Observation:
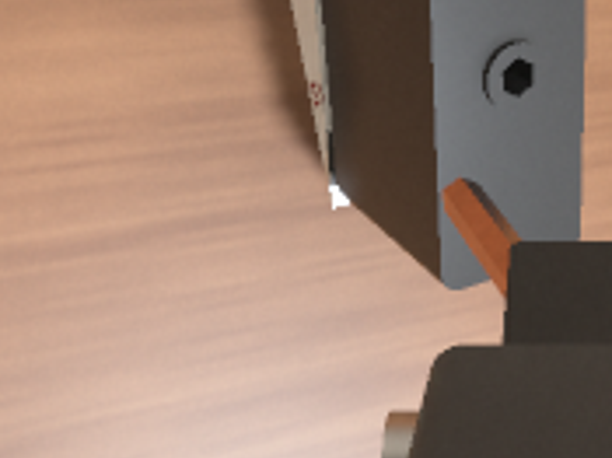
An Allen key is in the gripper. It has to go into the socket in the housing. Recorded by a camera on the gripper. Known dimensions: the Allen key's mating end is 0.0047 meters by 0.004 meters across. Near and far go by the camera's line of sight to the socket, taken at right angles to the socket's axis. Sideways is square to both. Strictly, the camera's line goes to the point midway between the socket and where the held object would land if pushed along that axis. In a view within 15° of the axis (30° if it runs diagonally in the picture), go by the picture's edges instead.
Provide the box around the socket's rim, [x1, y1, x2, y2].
[502, 58, 533, 96]
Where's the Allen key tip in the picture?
(460,195)
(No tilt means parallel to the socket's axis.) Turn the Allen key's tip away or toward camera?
toward
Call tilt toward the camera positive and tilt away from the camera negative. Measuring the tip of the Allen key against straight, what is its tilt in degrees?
-11°
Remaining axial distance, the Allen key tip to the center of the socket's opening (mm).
19 mm
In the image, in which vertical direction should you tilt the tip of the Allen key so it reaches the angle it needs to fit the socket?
Down
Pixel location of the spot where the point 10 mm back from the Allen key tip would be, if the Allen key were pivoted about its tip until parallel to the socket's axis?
(509,231)
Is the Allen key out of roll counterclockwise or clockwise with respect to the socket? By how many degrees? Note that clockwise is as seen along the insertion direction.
Unclear from this view: probably between 21° clockwise and 8° counterclockwise. A closer look or another angle would help.
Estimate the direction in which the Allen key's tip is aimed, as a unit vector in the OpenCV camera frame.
[-0.35, -0.41, 0.84]
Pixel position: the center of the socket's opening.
(518,77)
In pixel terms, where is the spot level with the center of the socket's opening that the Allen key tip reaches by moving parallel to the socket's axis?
(381,136)
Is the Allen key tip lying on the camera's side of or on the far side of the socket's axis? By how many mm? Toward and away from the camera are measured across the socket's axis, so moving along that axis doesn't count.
13 mm to the camera's side
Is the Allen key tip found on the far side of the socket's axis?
no
